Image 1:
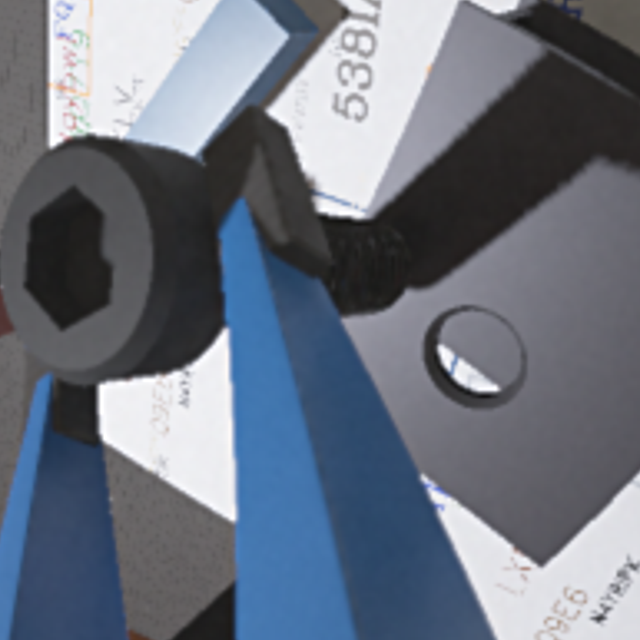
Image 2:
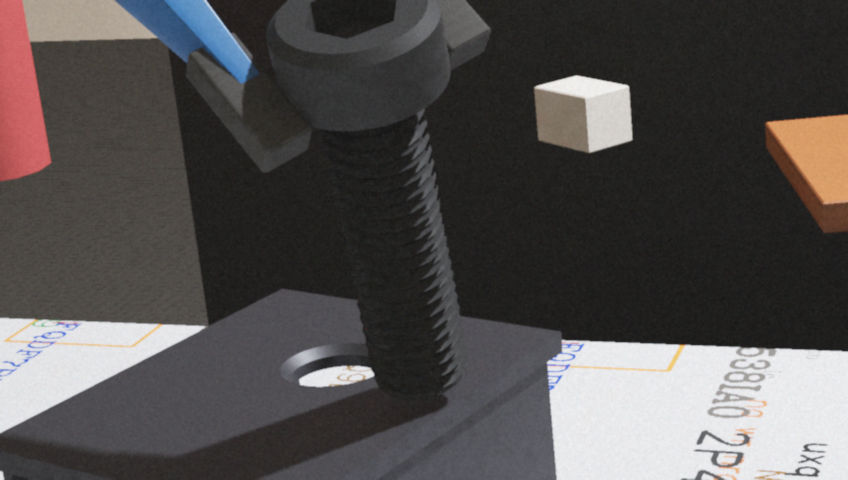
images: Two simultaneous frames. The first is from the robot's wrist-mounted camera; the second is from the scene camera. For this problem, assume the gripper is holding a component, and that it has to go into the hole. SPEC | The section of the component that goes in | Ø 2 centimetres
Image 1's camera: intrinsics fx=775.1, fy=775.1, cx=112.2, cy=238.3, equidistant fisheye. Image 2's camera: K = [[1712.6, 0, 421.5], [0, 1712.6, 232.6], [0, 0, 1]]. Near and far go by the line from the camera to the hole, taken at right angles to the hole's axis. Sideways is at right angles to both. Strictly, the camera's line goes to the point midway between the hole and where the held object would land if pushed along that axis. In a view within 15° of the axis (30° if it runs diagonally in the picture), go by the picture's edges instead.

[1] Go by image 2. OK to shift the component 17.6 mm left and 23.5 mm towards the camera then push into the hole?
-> No. That move goes the wrong way. Swing the component's back end 4° right and 20° away from the camera, pivoting on its tip. Shift the component 17.6 mm left and 23.5 mm away from the camera. Then guide it straight in.
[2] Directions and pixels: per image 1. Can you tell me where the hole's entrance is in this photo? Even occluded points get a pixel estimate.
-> (474, 359)
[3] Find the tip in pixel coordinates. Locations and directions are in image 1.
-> (370, 267)
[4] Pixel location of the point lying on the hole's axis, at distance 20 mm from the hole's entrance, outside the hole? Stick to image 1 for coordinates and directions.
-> (438, 403)
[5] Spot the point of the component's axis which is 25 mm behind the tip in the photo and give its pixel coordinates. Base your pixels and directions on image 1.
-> (312, 265)
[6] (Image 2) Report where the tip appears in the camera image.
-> (420, 369)
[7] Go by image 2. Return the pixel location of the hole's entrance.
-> (335, 364)
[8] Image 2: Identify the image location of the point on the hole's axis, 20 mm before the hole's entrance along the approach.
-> (325, 277)
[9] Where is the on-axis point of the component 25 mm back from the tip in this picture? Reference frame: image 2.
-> (402, 275)
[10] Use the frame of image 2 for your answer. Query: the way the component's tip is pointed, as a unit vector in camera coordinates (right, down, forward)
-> [0.14, 0.78, 0.61]
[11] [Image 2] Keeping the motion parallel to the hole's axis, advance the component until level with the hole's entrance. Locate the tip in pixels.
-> (423, 396)
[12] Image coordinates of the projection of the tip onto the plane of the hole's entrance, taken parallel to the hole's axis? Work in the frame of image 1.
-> (382, 258)
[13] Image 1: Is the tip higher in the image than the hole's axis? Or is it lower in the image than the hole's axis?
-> Higher
